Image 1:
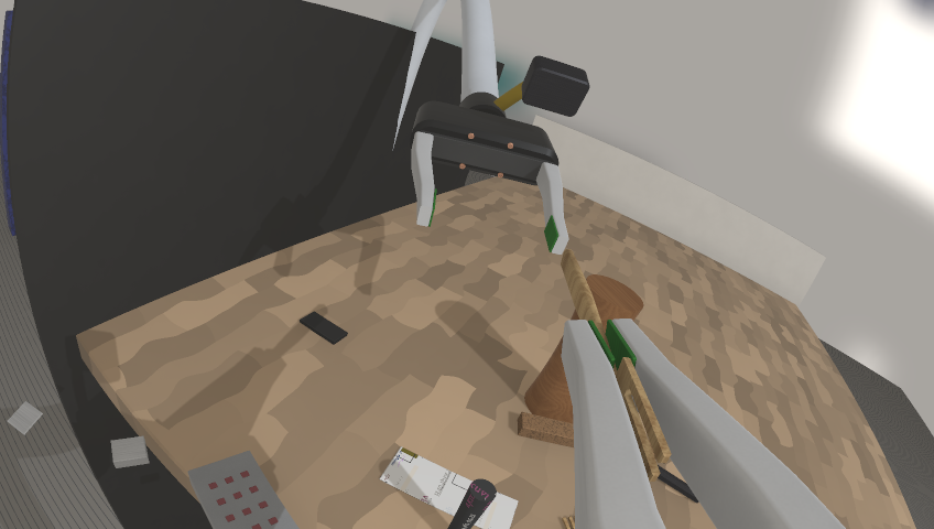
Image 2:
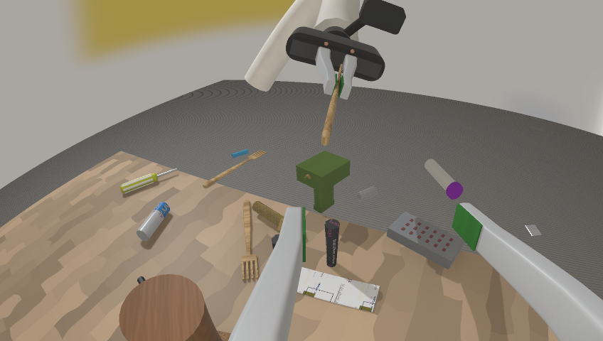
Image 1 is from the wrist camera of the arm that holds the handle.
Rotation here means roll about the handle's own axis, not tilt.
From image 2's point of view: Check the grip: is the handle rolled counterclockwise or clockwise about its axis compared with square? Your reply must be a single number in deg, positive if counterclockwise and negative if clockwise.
11.2
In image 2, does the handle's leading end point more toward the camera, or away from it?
toward
